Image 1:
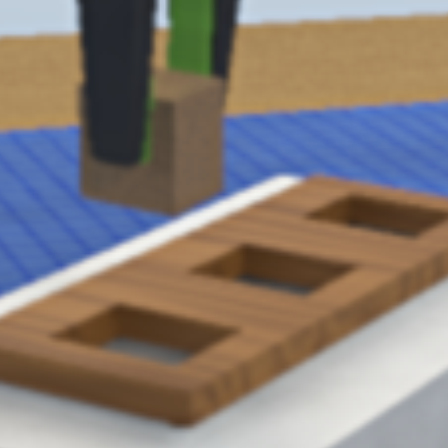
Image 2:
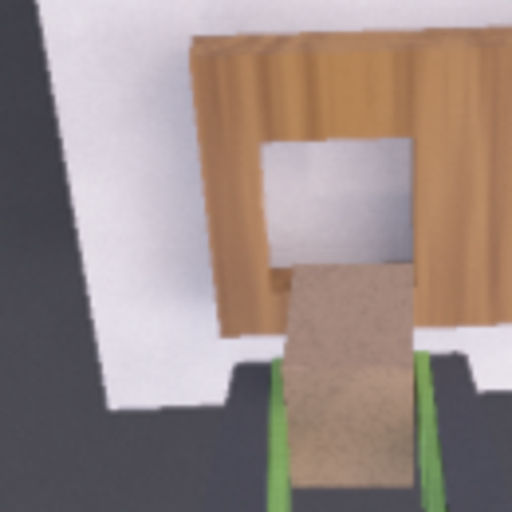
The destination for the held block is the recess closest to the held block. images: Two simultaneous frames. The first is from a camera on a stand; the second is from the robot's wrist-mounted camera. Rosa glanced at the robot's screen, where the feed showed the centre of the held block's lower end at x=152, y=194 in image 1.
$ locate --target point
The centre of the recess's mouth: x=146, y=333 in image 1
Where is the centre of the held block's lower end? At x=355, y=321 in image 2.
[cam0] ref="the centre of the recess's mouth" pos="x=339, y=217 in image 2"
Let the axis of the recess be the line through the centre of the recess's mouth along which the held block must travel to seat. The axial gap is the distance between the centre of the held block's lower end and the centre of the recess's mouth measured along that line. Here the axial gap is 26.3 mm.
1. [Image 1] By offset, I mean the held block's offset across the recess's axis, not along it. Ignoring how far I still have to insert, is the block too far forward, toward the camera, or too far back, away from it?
It's too far back.
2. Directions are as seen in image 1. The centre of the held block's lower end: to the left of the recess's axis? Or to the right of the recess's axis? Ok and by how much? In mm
1.0 mm right
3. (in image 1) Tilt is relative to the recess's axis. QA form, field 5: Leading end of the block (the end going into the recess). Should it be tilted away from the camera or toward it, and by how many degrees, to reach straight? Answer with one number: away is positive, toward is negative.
-4°
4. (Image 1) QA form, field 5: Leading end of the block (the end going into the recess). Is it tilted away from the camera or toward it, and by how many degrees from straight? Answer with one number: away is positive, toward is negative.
4°
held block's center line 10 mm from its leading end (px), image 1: x=151, y=142
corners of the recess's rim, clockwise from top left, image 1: x=46, y=337, x=119, y=302, x=244, y=329, x=175, y=366
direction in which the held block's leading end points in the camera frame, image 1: [-0.01, 0.94, 0.35]
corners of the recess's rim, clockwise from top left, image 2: x=257, y=143, x=414, y=137, x=415, y=286, x=269, y=293
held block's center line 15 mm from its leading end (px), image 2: x=351, y=394
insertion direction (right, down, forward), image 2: [-0.08, -0.56, 0.82]
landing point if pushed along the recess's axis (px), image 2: x=350, y=217
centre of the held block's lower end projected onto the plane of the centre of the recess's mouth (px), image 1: x=151, y=331
